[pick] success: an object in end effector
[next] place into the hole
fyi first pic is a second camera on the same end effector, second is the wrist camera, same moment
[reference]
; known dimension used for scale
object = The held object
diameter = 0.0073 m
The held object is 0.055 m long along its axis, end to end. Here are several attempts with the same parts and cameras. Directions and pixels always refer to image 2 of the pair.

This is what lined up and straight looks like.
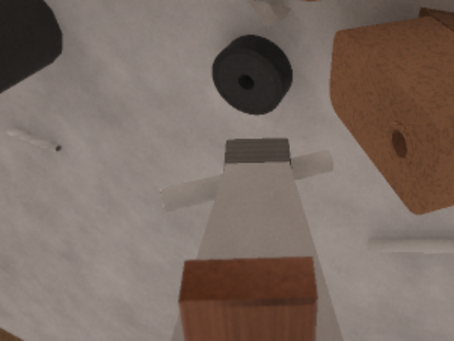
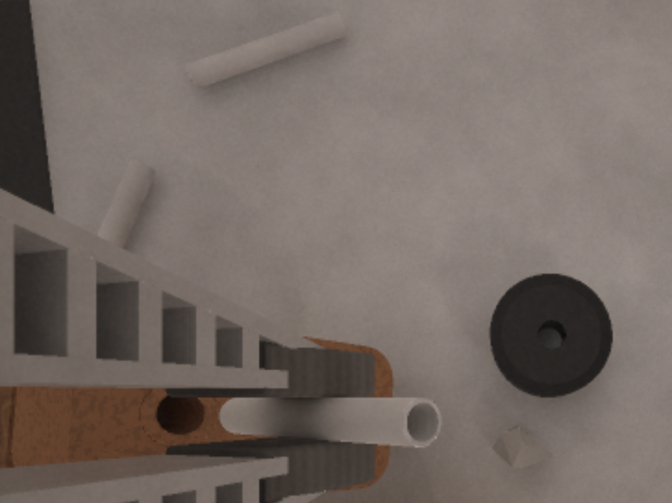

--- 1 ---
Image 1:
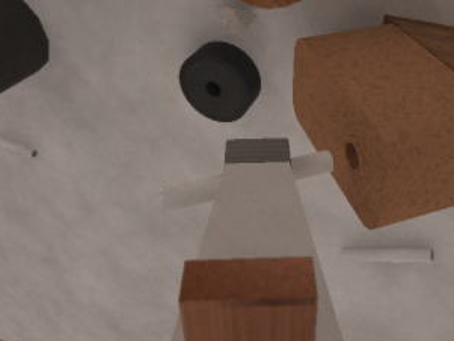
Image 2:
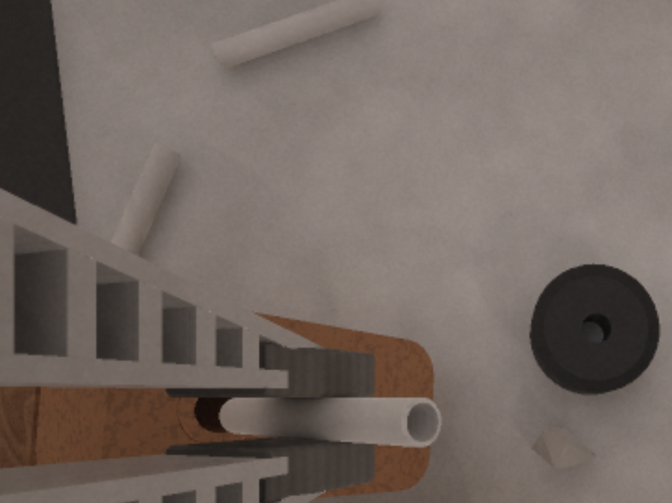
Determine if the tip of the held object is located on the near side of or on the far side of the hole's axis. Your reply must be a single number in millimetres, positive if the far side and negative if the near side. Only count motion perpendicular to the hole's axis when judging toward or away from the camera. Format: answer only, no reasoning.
-0.4

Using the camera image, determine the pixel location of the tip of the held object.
(239, 415)

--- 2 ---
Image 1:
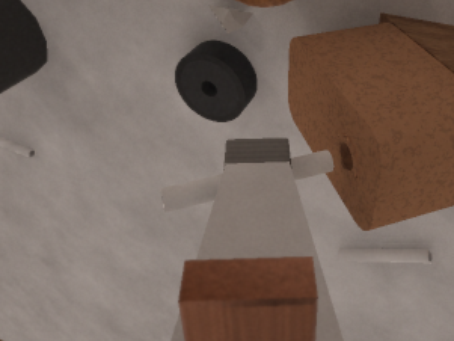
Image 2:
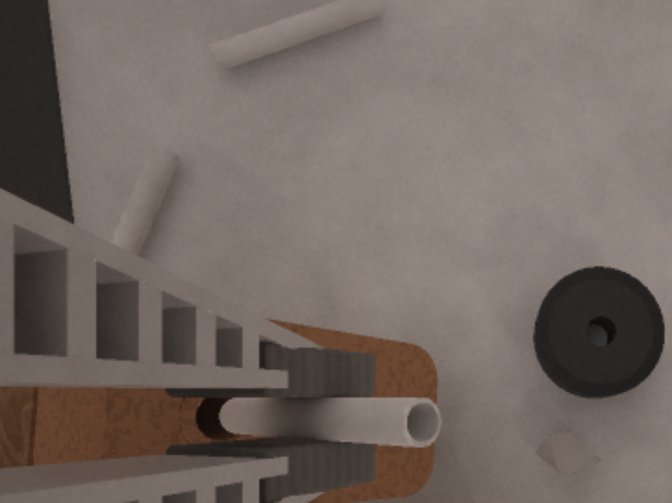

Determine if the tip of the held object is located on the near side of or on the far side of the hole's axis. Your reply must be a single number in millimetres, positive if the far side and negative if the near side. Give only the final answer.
0.4

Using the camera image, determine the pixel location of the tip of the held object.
(239, 415)

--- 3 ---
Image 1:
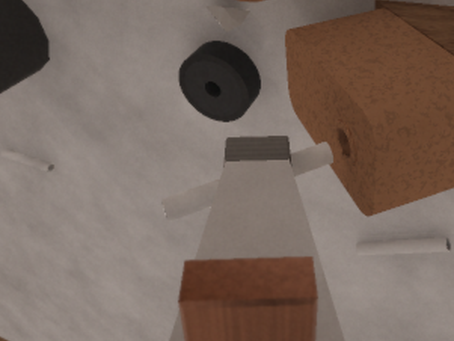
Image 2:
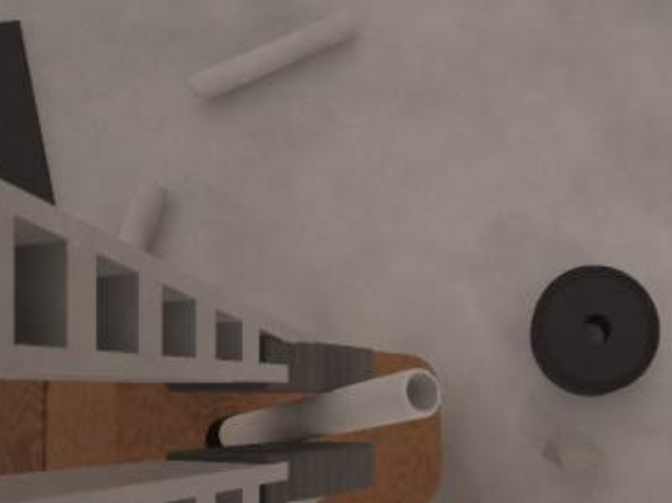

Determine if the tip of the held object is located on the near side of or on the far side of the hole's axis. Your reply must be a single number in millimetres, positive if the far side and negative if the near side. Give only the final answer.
-1.3

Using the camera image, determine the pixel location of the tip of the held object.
(239, 434)
